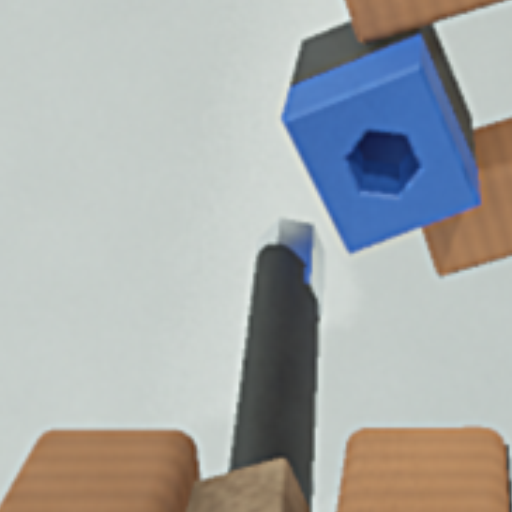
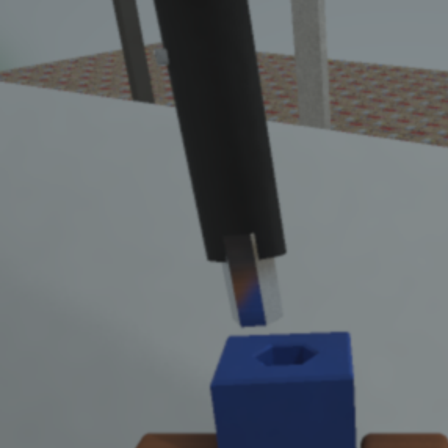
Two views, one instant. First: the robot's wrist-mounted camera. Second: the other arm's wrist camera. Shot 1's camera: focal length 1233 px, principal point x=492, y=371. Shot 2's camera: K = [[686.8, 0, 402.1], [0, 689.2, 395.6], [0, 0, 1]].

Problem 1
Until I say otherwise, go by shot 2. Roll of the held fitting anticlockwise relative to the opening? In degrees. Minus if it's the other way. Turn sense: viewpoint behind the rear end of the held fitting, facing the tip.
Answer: -6
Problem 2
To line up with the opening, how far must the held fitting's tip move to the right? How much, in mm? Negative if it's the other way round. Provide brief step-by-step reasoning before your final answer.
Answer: Tip at x=258, y=318, opening at x=285, y=353
Gap along the axis ≈ 0.4 mm
Pushed straight in, it lands at x=258, y=321
Its miss has a component of 24.0 px to the left
Scale that way ≈ 8.98 px/mm
Offset = 24.0 / 8.98 = 2.7 mm
Final answer: 2.7
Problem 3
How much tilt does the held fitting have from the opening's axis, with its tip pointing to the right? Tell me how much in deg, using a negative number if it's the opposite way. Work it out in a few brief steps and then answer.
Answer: Tip at x=258, y=318
30 mm back along its center line: x=207, y=36
If it were straight, that would be at x=230, y=35
The difference has a component of 22.9 px to the left
At about 10.23 px/mm, that's 22.9 / 10.23 = 2.2 mm
Its rear end leans asin(2.2 / 30) = 4° that way, so its tip points to the right
Final answer: 4
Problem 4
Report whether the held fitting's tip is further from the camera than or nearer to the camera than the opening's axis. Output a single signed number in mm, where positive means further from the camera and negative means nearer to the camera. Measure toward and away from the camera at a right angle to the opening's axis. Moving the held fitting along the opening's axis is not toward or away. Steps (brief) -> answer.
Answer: Shot 2: tip at x=258, y=318, opening at x=285, y=353
Shot 1: tip at x=291, y=244, opening at x=383, y=164
Let g be the gap along the axis, d the offset away from shot 2's camera, and s the offset to the right in shot 2
s ≈ -2.7 mm
In shot 2 it looks 4.4 mm out along the axis: 0.93 g + 0.37 d + 0.01 s = 4.4
In shot 1 it looks -7.8 mm across the axis (right is positive): -0.84 d - 0.54 s = -7.8
Solving: g = 0.4 mm, d = 11.0 mm
Final answer: 11.0
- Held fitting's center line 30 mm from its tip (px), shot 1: x=274, y=452
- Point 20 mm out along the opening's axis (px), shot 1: x=376, y=266
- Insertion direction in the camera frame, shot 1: [-0.05, -0.52, 0.85]
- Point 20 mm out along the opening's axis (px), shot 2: x=269, y=155
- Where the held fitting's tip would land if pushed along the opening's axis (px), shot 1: x=292, y=243
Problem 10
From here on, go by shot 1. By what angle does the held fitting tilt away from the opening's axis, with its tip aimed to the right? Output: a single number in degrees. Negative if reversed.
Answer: -3
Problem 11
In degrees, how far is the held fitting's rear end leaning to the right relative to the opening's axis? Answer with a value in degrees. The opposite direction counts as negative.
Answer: 3
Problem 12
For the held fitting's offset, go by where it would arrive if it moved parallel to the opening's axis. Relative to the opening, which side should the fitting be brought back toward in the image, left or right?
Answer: Right
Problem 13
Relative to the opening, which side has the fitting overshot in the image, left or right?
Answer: Left
